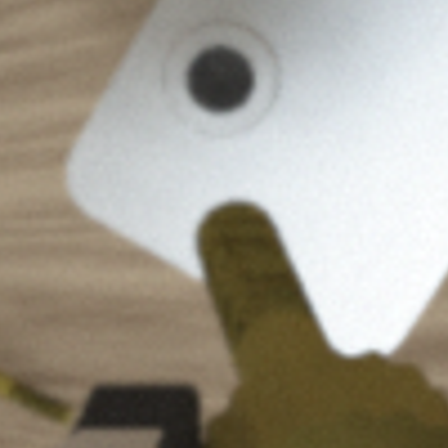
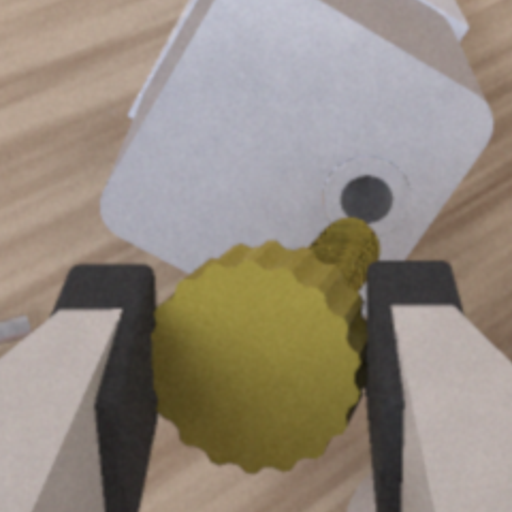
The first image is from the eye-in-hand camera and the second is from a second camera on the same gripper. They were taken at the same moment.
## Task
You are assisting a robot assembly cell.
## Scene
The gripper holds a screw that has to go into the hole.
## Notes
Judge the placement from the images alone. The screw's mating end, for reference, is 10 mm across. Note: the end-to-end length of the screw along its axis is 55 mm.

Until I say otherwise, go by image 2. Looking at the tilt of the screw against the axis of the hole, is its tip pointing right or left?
Right

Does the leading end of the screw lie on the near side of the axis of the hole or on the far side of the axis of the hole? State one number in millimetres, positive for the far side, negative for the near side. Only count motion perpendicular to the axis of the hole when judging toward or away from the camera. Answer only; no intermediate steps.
-13

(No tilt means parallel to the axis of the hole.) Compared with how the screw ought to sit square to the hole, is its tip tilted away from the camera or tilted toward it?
Away from the camera

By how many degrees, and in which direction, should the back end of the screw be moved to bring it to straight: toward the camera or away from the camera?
13.5°, away from the camera
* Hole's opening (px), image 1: [220, 80]
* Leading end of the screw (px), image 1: [234, 236]
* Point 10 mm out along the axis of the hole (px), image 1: [214, 89]
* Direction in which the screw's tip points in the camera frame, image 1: [-0.22, -0.48, 0.85]
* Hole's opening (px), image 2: [366, 199]
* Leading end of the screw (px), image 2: [350, 248]
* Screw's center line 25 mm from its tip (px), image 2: [313, 292]
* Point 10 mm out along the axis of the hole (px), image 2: [369, 221]
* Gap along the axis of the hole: 46 mm
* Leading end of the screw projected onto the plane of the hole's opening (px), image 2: [341, 141]
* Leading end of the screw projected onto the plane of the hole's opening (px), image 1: [255, 159]

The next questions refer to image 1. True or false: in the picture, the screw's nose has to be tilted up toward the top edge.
False

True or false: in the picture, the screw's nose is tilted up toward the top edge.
True

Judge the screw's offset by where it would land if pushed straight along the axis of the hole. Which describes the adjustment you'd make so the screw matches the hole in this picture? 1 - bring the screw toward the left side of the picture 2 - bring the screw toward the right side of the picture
1

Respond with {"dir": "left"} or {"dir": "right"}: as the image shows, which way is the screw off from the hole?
{"dir": "right"}
